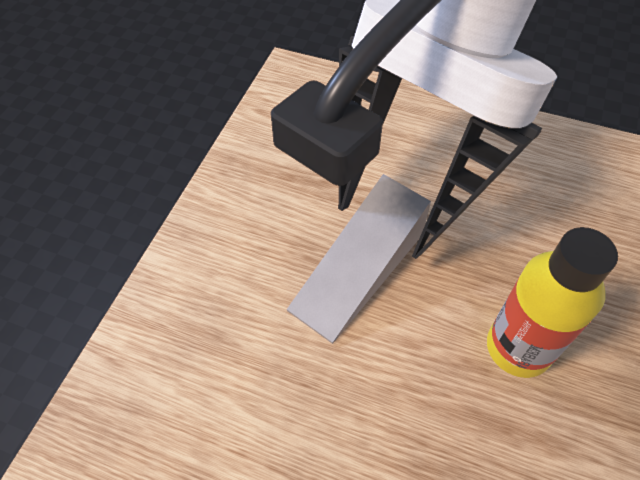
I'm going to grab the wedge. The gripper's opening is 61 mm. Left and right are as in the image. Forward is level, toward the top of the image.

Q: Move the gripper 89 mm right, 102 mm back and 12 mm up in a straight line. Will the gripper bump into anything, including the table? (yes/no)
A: yes
